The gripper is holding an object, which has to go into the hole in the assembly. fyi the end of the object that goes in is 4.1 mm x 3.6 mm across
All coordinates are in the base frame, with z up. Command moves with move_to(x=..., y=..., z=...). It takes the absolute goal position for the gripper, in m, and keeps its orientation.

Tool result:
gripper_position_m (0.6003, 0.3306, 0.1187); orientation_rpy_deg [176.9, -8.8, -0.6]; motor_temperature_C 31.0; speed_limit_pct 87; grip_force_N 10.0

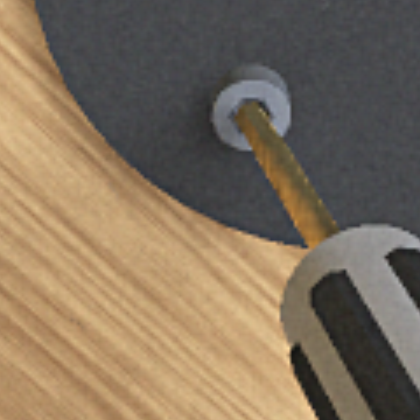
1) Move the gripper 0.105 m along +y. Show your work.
Now at (0.6003, 0.3306, 0.1187)
Move by (0.0000, 0.1050, 0.0000)
x: 0.6003 + 0.0000 = 0.6003
y: 0.3306 + 0.1050 = 0.4356
z: 0.1187 + 0.0000 = 0.1187
So: move_to(x=0.6003, y=0.4356, z=0.1187)
